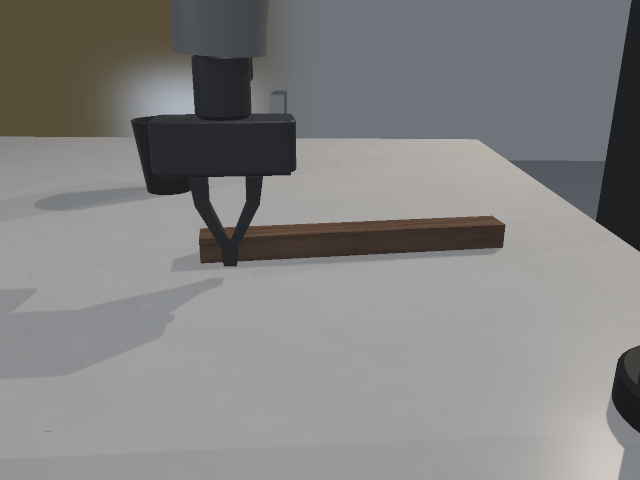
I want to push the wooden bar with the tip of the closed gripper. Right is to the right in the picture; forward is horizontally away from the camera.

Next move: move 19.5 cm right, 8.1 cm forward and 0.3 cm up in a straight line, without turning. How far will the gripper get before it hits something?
About 10.8 cm
